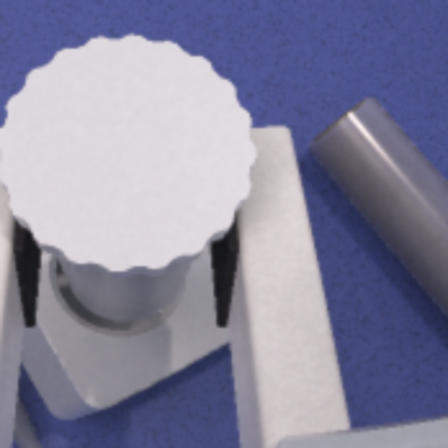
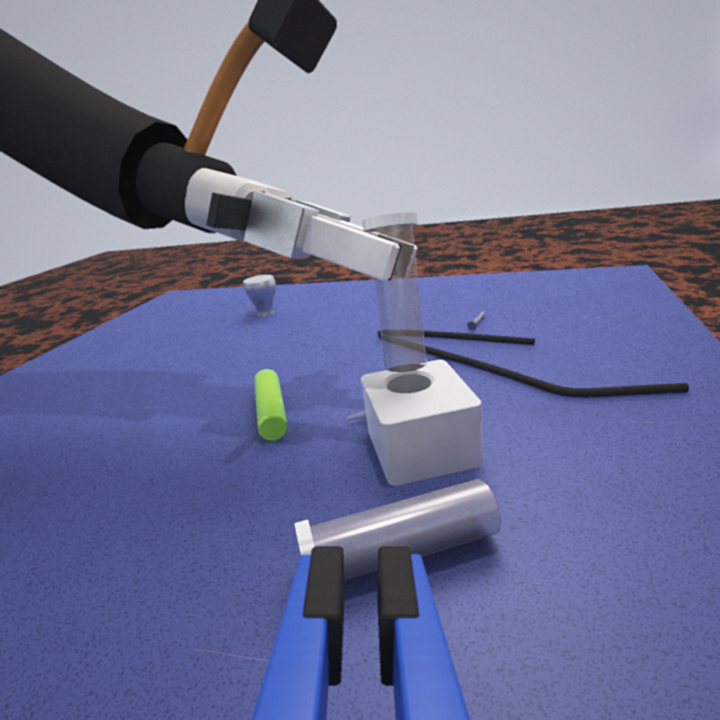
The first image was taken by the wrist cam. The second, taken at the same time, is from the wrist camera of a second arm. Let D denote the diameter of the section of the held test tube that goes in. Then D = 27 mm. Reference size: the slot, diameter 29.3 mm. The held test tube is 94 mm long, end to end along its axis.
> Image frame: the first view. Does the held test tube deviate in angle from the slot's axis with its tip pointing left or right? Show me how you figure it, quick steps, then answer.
Tip at [126, 266]
50 mm back along its center line: [126, 221]
If it were straight, that would be at [192, 200]
The difference has a component of 64.2 px left
At about 5.48 px/mm, that's 64.2 / 5.48 = 11.7 mm
Its back end leans asin(11.7 / 50) = 14° that way, so its tip points right
=> Right
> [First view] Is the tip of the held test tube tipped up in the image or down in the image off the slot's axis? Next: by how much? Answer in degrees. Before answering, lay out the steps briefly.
Tip at [126, 266]
50 mm back along its center line: [126, 221]
If it were straight, that would be at [192, 200]
The difference has a component of 22.1 px down in the image
At about 5.08 px/mm, that's 22.1 / 5.08 = 4.4 mm
Its back end leans asin(4.4 / 50) = 5° that way, so its tip points up in the image
=> Up, 5 degrees
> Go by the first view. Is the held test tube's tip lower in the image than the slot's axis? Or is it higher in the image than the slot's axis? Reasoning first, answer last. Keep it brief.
Tip at [126, 266], slot at [118, 272]
Gap along the axis ≈ 9.5 mm
Pushed straight in, it lands at [116, 276]
Its miss has a component of 4.2 px down in the image
Scale that way ≈ 3.83 px/mm
Offset = 4.2 / 3.83 = 1.1 mm
=> Lower
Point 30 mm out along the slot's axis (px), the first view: [151, 239]
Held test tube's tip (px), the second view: [406, 367]
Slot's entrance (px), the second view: [408, 381]
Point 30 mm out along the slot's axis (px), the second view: [404, 338]
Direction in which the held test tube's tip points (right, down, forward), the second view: [0.13, 0.98, 0.18]
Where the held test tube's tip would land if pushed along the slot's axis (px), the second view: [407, 380]
